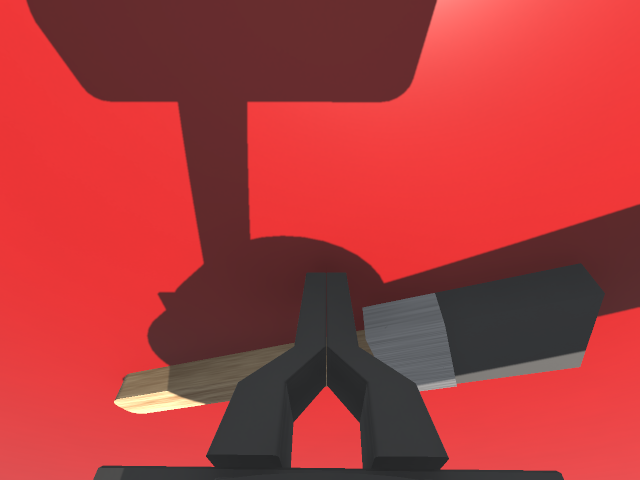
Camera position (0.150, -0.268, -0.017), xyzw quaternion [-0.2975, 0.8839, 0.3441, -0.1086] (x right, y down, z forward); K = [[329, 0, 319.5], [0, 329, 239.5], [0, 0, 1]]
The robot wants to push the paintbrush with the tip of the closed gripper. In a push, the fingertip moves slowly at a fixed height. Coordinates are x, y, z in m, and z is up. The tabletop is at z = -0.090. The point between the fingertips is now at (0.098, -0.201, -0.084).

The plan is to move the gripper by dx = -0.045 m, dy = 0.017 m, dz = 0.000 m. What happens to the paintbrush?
It slides, and turns clockwise by about 10° (seen from above).

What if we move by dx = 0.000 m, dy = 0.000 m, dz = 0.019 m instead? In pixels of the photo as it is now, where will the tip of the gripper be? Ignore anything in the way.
(326, 348)

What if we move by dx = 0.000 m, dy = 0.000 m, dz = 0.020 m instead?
(326, 353)

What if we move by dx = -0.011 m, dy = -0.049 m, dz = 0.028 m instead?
(525, 306)

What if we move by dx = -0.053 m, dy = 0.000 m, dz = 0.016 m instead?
(445, 390)
